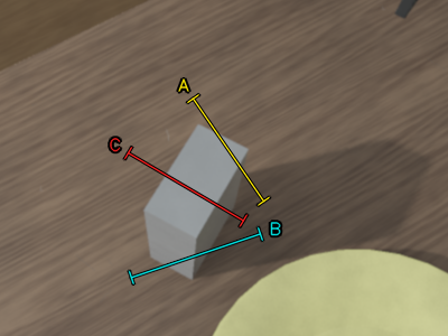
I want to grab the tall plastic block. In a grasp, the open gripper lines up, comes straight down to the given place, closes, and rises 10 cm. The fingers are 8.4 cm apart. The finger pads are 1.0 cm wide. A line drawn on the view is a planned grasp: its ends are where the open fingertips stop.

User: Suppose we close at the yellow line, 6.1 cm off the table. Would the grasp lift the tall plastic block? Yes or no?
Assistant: No
